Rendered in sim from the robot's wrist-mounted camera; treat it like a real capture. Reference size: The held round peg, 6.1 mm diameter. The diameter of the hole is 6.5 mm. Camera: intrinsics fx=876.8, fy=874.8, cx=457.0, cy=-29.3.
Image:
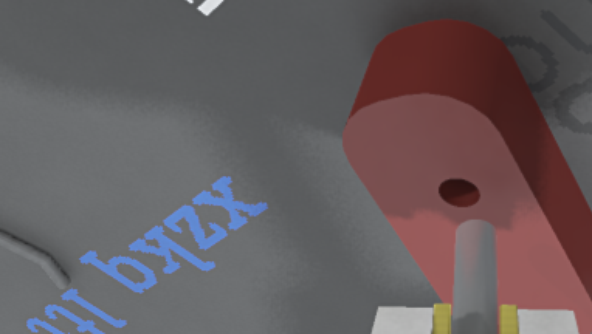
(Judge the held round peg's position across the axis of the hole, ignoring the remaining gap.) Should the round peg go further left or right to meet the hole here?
left
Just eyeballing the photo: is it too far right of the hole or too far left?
It's too far right.
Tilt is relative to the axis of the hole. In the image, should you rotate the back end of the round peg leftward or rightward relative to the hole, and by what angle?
Leftward, 7°
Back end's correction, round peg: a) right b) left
b
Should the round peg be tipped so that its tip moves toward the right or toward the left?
Its tip should move toward the right.
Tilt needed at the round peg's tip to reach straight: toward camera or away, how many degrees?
Toward, 5°
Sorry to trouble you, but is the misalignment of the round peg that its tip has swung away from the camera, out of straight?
Yes
